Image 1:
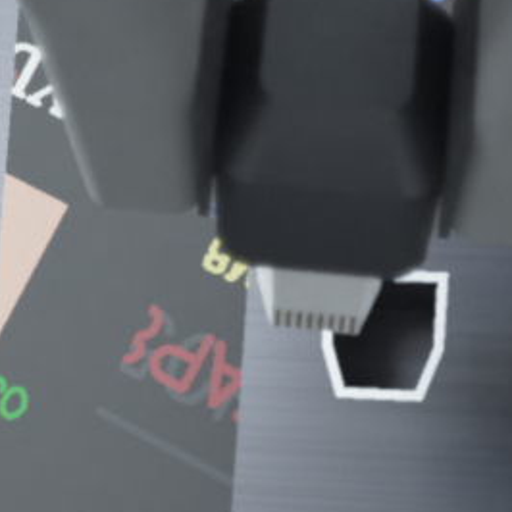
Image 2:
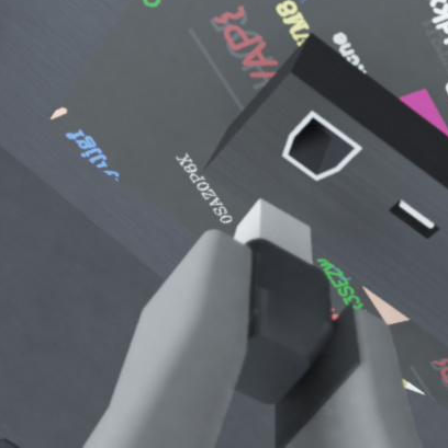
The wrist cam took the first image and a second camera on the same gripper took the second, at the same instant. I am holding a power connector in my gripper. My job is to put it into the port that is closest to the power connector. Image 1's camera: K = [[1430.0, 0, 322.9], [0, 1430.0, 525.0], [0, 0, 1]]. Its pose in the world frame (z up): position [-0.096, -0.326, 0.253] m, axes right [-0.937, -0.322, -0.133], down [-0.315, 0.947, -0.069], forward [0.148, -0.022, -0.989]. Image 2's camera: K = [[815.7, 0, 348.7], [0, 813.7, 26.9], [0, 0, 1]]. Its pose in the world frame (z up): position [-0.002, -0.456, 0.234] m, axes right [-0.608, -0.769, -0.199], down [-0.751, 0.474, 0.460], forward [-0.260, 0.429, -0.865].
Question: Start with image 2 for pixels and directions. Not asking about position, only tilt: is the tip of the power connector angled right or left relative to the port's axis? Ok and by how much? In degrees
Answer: left, 13°
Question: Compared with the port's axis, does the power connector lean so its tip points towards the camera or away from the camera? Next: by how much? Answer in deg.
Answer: away, 12°
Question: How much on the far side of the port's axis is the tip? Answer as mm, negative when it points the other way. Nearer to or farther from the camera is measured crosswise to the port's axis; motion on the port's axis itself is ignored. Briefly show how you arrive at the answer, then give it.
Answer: Image 2: tip at x=266, y=234, port at x=318, y=149
Image 1: tip at x=319, y=272, port at x=383, y=334
Let g be the gap along the axis, d the offset away from image 2's camera, and s the offset to the right in image 2
s ≈ -3.3 mm
In image 2 it looks 19.7 mm out along the axis: 0.63 g + 0.78 d + 0.01 s = 19.7
In image 1 it looks 8.3 mm out along the axis: 0.22 g - 0.96 d - 0.17 s = 8.3
Solving: g = 32.2 mm, d = -0.7 mm
So: -0.7
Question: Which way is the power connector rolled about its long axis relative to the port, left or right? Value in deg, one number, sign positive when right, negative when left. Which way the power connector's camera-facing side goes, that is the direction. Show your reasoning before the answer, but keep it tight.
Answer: Across its tip, its midline runs from x=241, y=220 to x=290, y=248
Matched to the port, that would run from x=241, y=220 to x=290, y=248
So it's rolled about 0°
So: 0
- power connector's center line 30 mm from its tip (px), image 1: x=335, y=90
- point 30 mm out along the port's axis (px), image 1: x=355, y=275
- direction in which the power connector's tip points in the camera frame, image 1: [-0.05, 0.31, 0.95]
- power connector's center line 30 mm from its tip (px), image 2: x=265, y=341
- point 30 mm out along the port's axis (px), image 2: x=284, y=235
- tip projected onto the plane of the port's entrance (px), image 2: x=305, y=141
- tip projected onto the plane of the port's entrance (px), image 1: x=355, y=336
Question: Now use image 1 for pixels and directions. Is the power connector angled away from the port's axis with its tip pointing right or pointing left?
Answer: left
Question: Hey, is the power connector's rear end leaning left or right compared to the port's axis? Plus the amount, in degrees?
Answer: right, 10°
